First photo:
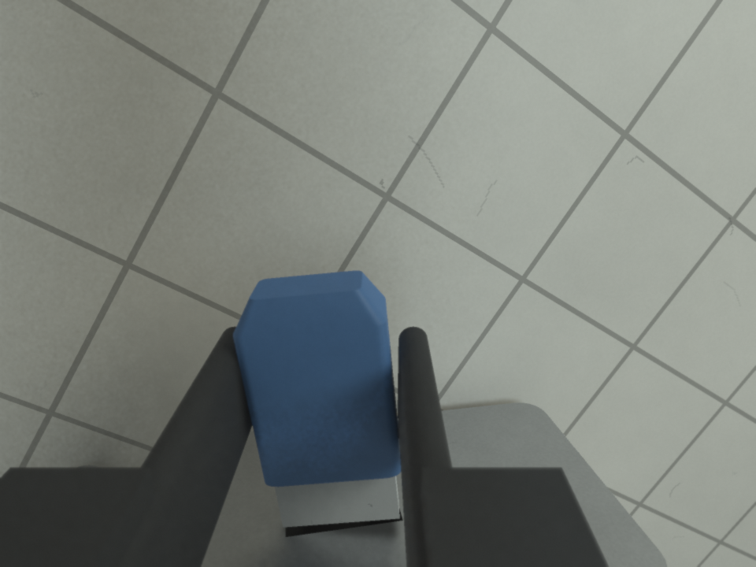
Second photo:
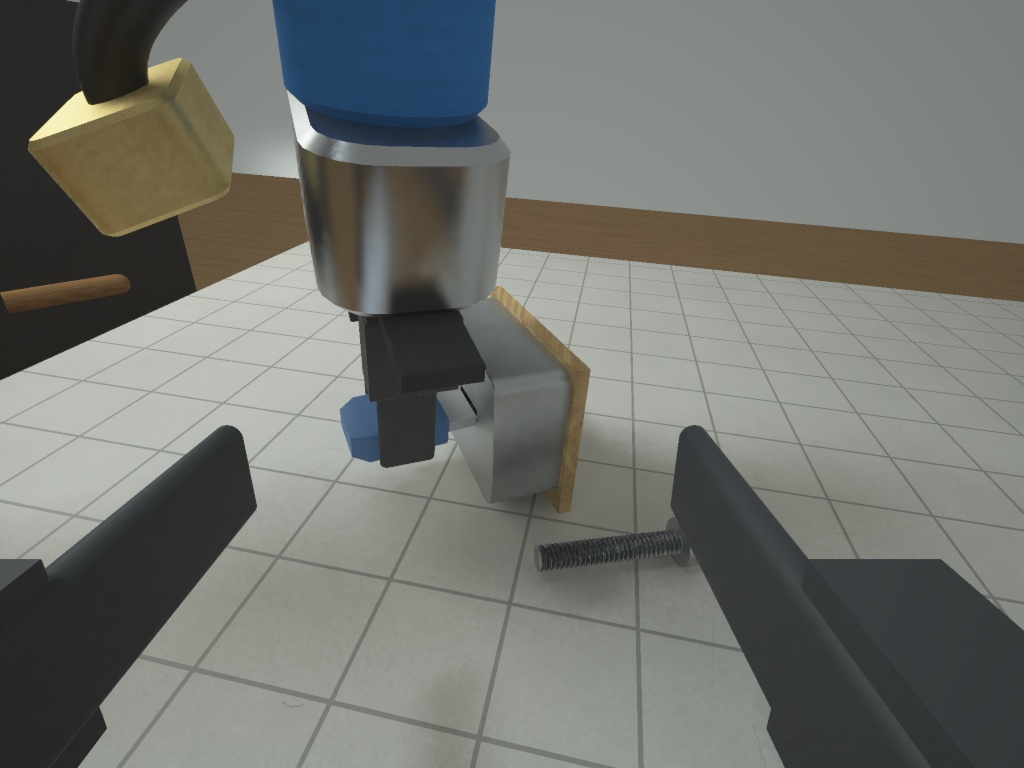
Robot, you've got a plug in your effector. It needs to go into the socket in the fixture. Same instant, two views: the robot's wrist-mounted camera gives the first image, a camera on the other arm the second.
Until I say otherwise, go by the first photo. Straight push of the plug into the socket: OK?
Not yet. Tilt the plug's tail end 6° to the right, pivoting on its leading end. Turn it 10° anticlockwise, as seen from its tail end. Then guide it straight in.
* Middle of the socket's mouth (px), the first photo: x=342, y=512
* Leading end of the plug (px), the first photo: x=342, y=508
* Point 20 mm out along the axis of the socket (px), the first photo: x=340, y=433
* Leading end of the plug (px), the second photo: x=465, y=405
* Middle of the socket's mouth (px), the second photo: x=468, y=405
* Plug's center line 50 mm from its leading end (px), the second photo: x=347, y=432
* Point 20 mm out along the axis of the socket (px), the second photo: x=422, y=412
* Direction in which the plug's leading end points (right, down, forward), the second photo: [0.89, -0.19, 0.42]
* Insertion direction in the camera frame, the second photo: [0.93, -0.14, 0.34]
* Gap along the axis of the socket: 1 mm
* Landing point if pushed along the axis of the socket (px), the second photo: x=468, y=405
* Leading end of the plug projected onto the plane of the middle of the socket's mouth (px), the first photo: x=342, y=513
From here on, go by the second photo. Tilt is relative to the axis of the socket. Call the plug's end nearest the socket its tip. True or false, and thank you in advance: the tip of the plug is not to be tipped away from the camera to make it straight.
True
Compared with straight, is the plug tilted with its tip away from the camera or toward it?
It's tilted with its tip away from the camera.
